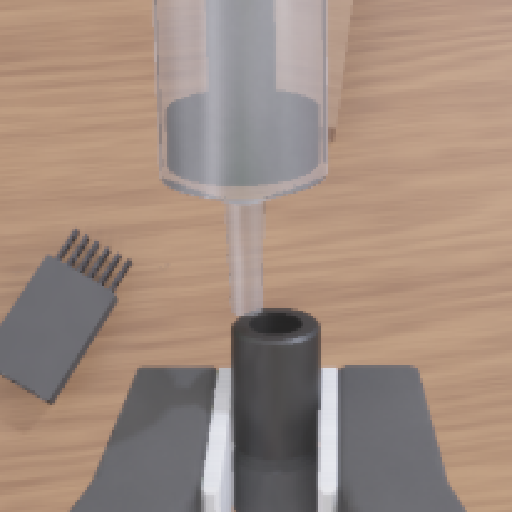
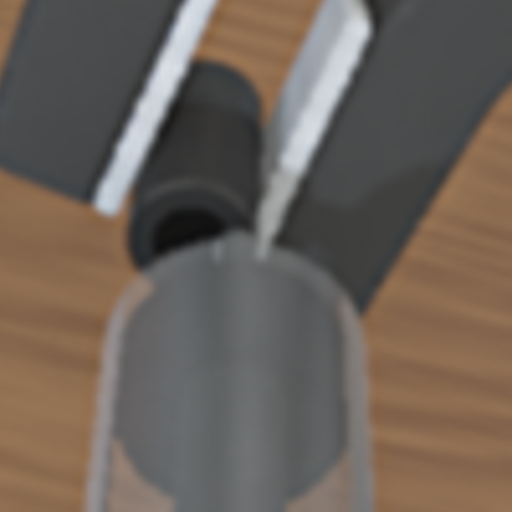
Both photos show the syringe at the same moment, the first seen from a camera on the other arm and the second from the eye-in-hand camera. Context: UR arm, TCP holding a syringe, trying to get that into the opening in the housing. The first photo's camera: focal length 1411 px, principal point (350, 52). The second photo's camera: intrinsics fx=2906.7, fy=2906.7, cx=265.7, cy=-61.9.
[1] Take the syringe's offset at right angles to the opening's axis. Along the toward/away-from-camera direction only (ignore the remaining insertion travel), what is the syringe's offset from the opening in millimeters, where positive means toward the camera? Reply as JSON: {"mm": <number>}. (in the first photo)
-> {"mm": 1.8}
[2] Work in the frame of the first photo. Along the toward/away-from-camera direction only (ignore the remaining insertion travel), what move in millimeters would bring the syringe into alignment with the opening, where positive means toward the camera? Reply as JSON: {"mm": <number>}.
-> {"mm": -1.8}
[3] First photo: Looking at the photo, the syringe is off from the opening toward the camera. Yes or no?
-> Yes
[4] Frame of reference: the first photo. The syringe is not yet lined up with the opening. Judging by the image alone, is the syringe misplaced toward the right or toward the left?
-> Toward the left
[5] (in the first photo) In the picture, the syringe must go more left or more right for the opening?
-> More right
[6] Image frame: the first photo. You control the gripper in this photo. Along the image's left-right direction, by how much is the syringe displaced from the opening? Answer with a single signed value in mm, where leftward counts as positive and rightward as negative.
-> +3.2 mm
